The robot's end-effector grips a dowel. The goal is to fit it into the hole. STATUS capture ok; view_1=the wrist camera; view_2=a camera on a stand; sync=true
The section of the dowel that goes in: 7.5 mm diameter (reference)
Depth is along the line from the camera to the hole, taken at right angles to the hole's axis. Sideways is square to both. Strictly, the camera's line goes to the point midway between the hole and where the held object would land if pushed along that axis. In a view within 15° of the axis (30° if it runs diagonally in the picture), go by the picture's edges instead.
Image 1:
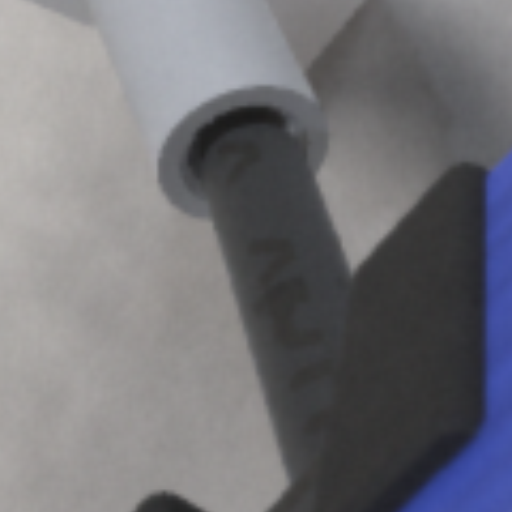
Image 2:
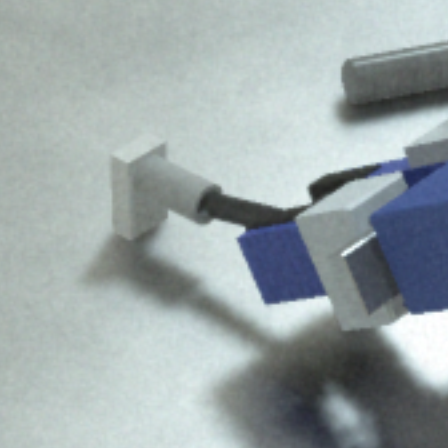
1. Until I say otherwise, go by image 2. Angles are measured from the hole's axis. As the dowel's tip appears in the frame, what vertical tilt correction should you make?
Tip tilted up
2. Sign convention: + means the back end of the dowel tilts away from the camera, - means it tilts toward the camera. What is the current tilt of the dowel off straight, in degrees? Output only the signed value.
-4.8
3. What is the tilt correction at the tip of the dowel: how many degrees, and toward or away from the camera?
4.8° toward the camera
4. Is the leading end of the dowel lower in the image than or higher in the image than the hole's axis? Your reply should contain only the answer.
higher
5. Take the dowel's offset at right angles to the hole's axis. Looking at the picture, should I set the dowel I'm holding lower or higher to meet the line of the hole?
lower
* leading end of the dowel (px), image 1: (254, 170)
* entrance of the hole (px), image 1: (245, 156)
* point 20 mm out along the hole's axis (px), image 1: (341, 368)
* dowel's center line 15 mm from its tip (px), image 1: (301, 307)
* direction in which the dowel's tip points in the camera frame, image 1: [-0.30, -0.63, 0.72]
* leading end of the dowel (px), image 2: (215, 205)
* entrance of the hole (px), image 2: (208, 205)
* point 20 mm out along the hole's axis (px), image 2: (261, 231)
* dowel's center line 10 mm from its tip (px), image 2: (242, 212)
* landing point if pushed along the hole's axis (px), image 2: (209, 203)
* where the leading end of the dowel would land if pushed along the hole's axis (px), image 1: (244, 149)
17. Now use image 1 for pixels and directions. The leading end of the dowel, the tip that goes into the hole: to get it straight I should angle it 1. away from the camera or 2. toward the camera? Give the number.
2
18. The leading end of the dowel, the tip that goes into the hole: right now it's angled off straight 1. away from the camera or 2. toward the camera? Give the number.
1
